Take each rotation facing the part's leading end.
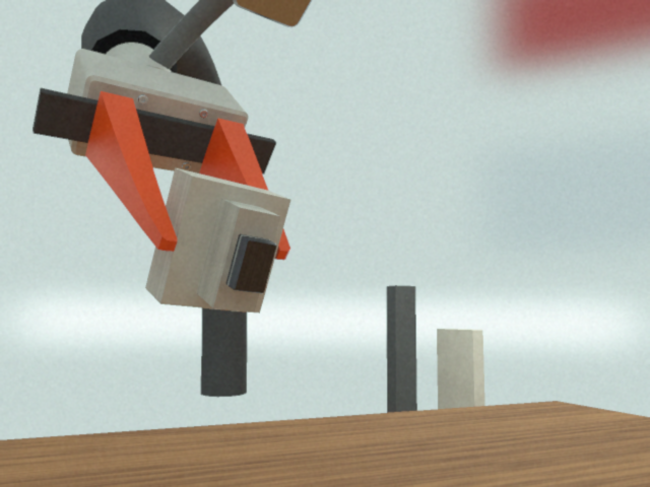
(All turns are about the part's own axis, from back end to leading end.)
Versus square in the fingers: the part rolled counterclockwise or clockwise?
Clockwise

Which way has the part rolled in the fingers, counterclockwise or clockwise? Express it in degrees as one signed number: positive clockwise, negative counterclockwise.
4
